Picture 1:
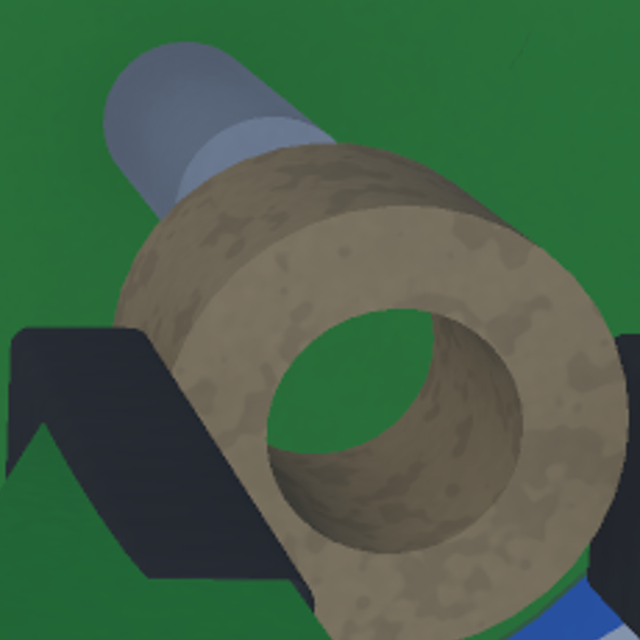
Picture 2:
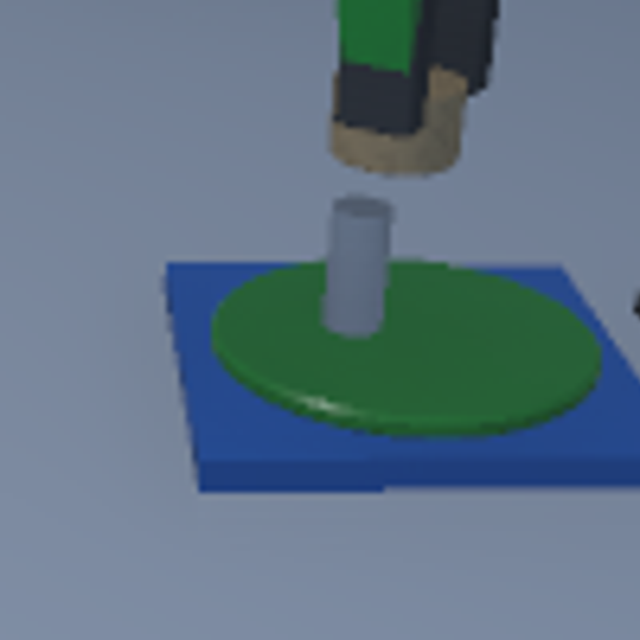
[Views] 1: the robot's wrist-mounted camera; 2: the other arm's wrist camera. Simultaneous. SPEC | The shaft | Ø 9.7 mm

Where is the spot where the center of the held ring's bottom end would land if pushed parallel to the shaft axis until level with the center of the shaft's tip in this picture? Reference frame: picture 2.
(387, 212)

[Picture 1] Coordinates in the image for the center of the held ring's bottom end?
(318, 344)

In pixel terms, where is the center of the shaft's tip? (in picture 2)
(362, 206)

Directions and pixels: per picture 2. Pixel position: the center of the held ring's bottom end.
(393, 154)

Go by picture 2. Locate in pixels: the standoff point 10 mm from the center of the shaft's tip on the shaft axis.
(368, 144)

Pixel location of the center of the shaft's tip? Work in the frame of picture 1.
(269, 207)

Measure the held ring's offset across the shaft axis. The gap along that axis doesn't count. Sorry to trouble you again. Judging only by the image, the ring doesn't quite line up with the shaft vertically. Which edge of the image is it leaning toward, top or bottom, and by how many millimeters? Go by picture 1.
Bottom, 4.3 mm

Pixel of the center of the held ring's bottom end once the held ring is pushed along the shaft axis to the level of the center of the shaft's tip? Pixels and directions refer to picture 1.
(268, 286)

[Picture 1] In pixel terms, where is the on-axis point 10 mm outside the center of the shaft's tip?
(324, 263)

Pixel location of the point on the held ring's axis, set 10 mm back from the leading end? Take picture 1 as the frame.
(383, 419)
